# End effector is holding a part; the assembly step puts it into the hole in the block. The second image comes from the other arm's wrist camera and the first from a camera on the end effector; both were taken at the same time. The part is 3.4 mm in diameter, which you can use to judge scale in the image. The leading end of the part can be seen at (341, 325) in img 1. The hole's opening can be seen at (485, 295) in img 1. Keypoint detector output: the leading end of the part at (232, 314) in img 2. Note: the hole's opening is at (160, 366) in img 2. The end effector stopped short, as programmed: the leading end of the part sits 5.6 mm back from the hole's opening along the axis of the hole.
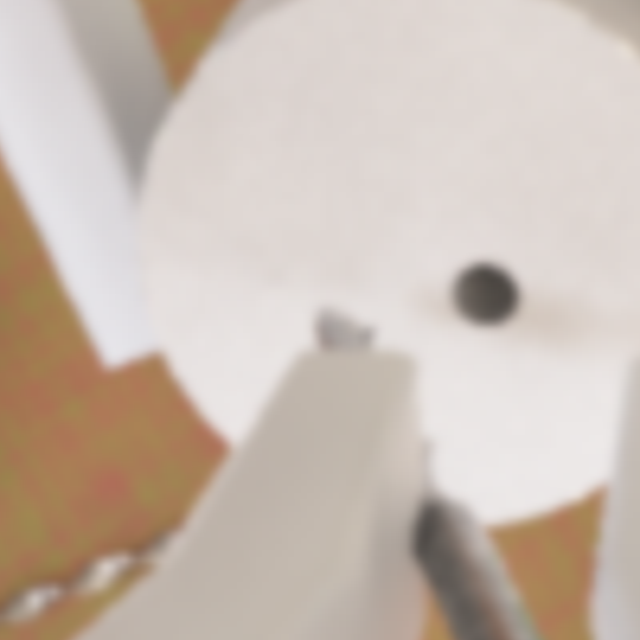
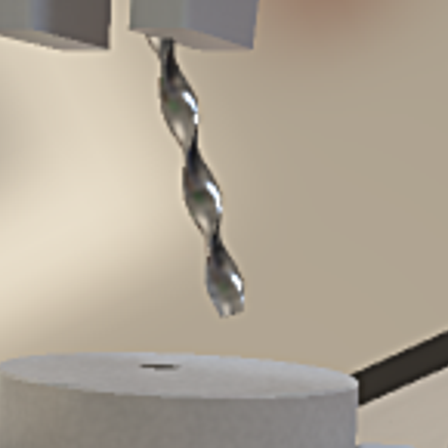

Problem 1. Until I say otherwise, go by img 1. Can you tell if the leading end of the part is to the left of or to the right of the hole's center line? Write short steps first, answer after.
Leading end at (341, 325), hole at (485, 295)
Gap along the axis ≈ 5.6 mm
Pushed straight in, it lands at (355, 289)
Its miss has a component of 125.7 px to the left
Scale that way ≈ 17.32 px/mm
Offset = 125.7 / 17.32 = 7.3 mm
=> Left
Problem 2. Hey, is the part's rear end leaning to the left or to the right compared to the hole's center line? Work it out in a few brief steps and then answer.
Leading end at (341, 325)
30 mm back along its center line: (444, 532)
If it were straight, that would be at (250, 566)
The difference has a component of 173.9 px to the right
At about 21.47 px/mm, that's 173.9 / 21.47 = 8.1 mm
Its rear end leans asin(8.1 / 30) = 16° that way, so its leading end points to the left
=> Right
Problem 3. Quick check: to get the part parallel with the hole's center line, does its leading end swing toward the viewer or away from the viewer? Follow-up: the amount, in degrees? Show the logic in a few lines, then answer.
Leading end at (341, 325)
30 mm back along its center line: (444, 532)
If it were straight, that would be at (250, 566)
The difference has a component of 76.4 px toward the viewer
At about 19.08 px/mm, that's 76.4 / 19.08 = 4.0 mm
Its rear end leans asin(4.0 / 30) = 8° that way, so its leading end points away from the viewer
=> 8° toward
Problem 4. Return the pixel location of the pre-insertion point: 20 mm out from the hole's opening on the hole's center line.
(448, 436)
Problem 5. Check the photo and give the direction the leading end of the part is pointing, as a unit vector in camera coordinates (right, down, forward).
[-0.25, -0.32, 0.91]
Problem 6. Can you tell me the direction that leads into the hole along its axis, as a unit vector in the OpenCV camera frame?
[0.05, -0.37, 0.93]
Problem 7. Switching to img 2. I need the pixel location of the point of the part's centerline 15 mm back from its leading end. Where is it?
(193, 159)
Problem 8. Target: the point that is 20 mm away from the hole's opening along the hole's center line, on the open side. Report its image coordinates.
(168, 158)
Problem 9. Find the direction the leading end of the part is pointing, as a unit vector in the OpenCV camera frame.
[0.24, 0.97, 0.06]
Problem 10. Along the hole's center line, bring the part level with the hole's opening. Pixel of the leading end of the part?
(229, 373)
